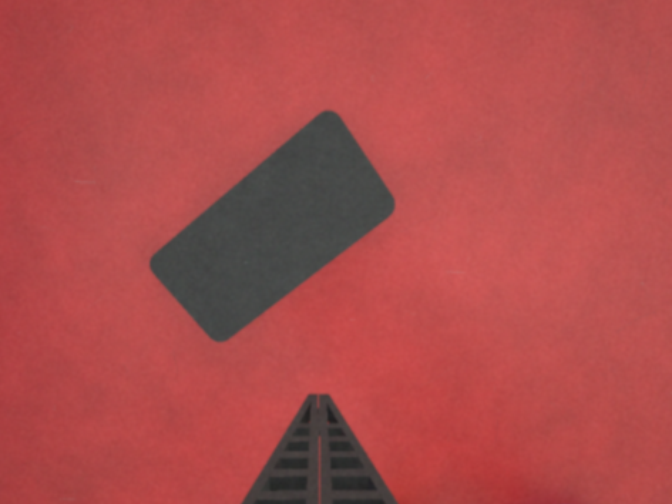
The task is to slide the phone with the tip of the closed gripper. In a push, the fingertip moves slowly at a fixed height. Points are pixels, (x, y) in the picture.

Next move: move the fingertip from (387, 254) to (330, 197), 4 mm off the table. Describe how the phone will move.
It slides, and turns counterclockwise by about 20° (seen from above).
